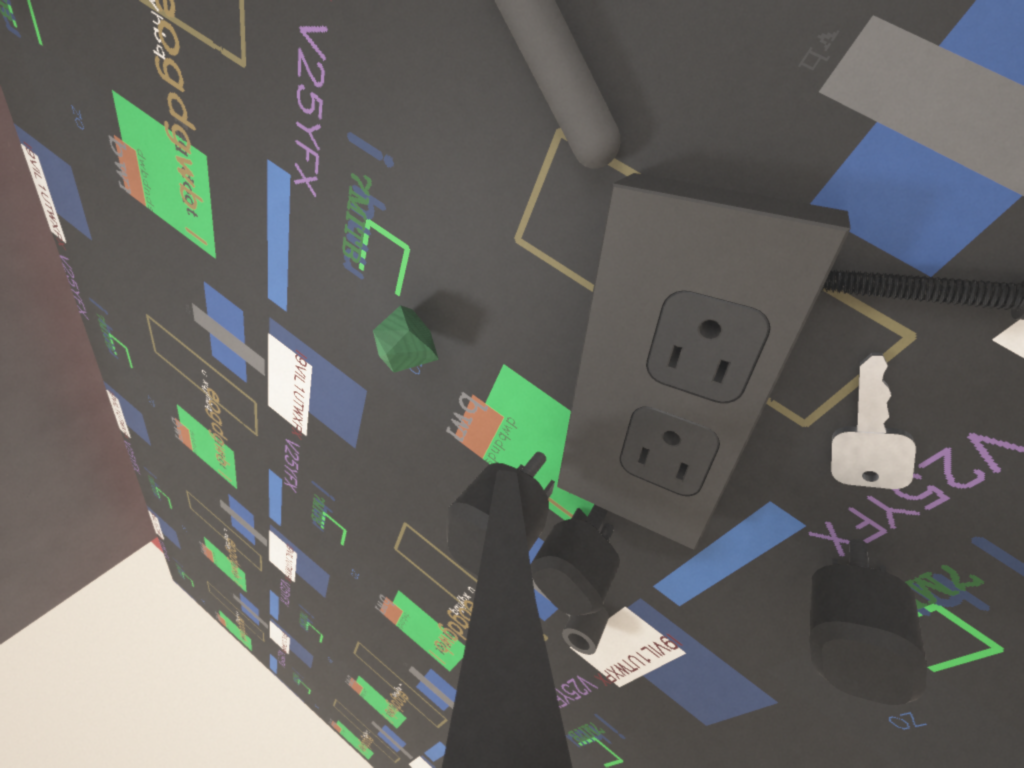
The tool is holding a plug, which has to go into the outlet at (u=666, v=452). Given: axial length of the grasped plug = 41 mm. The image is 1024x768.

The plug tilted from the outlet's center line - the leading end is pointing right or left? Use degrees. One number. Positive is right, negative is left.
1
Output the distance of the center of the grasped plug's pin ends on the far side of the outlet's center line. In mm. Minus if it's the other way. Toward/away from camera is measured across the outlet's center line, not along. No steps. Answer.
28
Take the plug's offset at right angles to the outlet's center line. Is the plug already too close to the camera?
No
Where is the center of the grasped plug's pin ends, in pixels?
(538, 468)
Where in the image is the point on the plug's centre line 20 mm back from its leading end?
(510, 503)
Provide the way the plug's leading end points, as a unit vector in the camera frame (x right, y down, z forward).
[0.51, -0.46, 0.73]
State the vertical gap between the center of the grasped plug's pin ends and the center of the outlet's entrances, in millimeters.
9
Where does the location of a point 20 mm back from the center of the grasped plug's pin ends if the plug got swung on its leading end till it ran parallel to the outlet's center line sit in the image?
(511, 504)
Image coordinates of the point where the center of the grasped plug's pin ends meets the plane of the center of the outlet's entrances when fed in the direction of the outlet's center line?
(549, 453)
